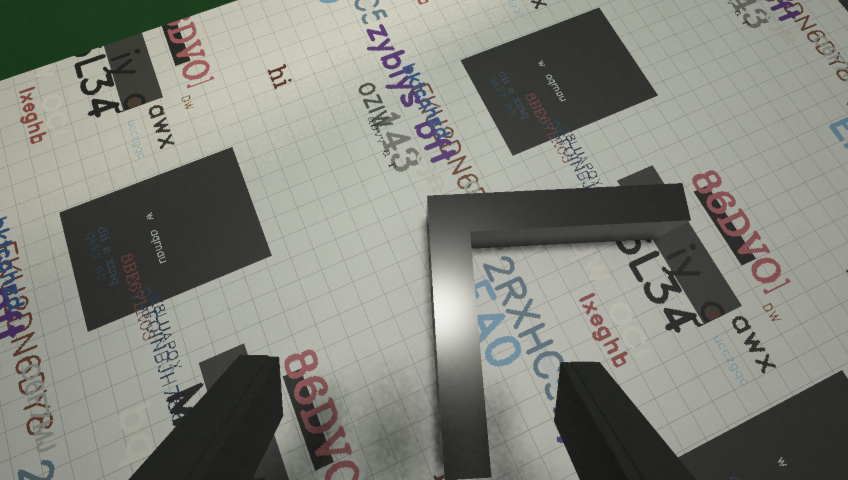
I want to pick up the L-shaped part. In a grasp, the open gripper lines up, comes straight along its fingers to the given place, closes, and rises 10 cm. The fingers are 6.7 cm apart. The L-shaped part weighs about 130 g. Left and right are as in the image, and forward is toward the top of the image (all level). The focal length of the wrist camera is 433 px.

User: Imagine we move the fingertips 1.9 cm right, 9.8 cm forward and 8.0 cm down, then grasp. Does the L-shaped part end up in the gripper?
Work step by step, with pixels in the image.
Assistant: Open fingertips: (390, 162) and (529, 165)
Their height above the table: 3.6 cm
Way in: clear.
Between the pads: nothing. They close 0.4 cm to the side of it.
Answer: No.

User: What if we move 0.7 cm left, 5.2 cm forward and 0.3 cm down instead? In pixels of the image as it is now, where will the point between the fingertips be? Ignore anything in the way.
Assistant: (395, 193)

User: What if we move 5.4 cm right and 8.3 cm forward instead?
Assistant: (603, 91)

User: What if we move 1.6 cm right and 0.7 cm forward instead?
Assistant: (485, 359)

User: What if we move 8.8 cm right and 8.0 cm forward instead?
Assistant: (718, 103)

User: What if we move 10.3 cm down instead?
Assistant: (419, 374)

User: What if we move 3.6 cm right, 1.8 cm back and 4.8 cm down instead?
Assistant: (526, 435)

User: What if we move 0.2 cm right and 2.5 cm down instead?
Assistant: (426, 383)

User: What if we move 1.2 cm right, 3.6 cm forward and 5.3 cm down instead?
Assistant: (451, 280)
